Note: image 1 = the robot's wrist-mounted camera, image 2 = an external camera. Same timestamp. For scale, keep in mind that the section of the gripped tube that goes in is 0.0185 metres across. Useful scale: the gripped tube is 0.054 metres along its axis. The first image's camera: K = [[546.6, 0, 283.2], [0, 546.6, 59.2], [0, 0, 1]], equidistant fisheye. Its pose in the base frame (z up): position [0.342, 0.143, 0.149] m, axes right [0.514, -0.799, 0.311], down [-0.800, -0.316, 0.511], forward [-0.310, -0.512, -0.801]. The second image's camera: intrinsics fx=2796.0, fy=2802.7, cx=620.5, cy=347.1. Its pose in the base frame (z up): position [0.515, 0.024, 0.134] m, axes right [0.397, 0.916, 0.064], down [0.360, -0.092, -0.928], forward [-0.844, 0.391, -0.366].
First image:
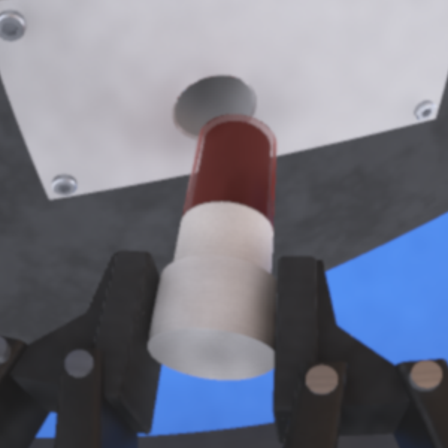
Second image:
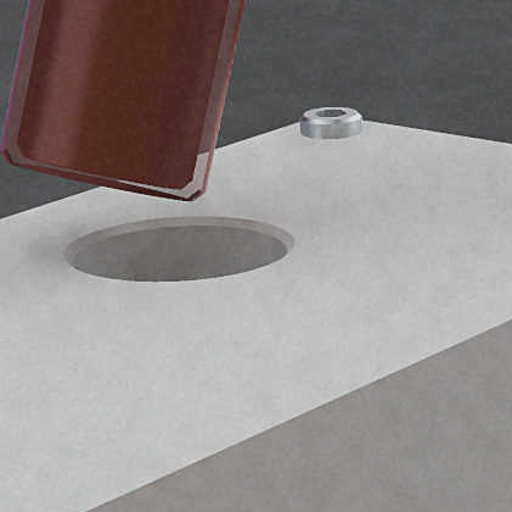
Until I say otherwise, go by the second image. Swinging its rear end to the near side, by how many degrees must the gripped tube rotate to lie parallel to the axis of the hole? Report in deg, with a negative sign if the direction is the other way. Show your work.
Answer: If it were straight, the gripped tube would be seen about 75° from end-on
It's seen about 88° from end-on
Its rear end leans 88 - 75 = 13° to the far side, so its tip points to the near side
=> 13
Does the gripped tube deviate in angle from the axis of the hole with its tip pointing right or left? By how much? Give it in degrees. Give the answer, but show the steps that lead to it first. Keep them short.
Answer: Tip at (101, 181)
10 mm back along its center line: (123, 71)
If it were straight, that would be at (92, 71)
The difference has a component of 30.3 px right
At about 11.5 px/mm, that's 30.3 / 11.5 = 2.6 mm
Its rear end leans asin(2.6 / 10) = 15° that way, so its tip points left
=> Left, 15°
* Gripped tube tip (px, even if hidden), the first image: (237, 140)
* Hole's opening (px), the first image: (215, 109)
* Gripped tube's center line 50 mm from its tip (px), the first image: (214, 334)
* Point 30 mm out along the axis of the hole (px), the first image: (249, 208)
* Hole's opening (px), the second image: (179, 247)
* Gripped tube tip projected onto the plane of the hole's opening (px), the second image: (105, 249)
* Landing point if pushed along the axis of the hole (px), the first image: (231, 123)
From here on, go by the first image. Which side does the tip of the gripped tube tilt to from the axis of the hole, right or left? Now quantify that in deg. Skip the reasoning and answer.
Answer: Right, 19°
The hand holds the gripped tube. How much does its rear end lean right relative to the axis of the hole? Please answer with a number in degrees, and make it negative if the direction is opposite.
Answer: -19
